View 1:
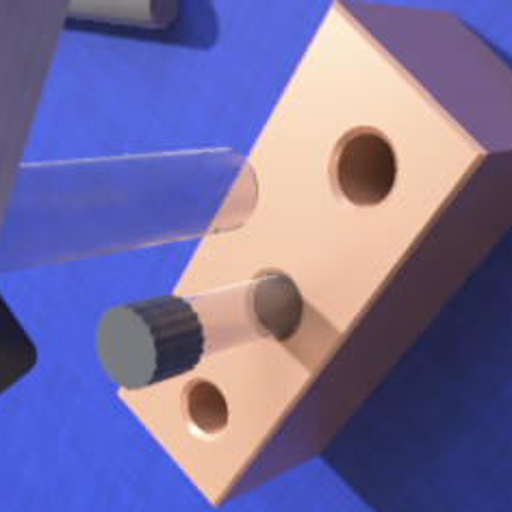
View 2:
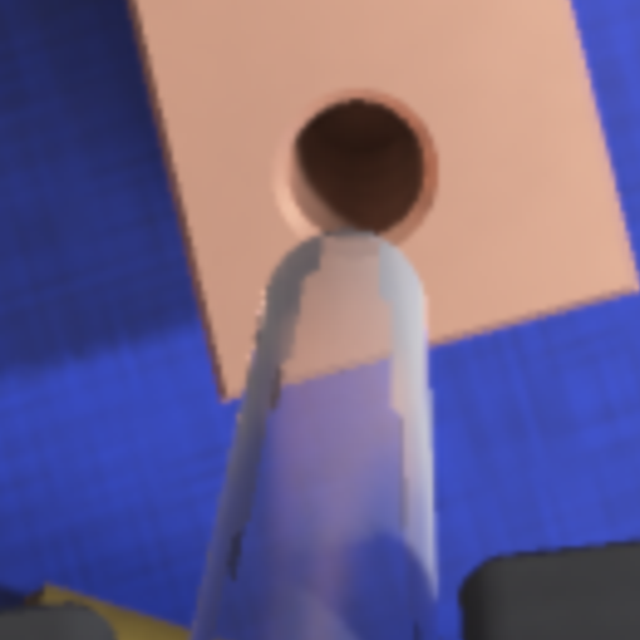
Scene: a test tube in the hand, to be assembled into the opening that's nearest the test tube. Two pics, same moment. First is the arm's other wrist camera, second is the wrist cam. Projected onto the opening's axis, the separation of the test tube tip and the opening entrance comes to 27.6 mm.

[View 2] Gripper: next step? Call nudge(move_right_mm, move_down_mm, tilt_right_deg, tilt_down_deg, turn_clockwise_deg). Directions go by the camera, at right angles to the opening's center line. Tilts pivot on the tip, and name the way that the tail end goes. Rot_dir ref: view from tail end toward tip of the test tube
nudge(0.0, -0.1, 0, 0, 0)
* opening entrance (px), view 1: (362, 171)
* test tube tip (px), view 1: (230, 189)
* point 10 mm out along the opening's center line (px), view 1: (319, 177)
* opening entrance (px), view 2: (356, 172)
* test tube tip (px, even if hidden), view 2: (344, 308)
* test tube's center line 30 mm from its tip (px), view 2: (321, 571)
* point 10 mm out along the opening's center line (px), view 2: (352, 214)
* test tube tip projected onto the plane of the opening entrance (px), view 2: (355, 173)
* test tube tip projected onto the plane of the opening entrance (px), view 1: (363, 171)
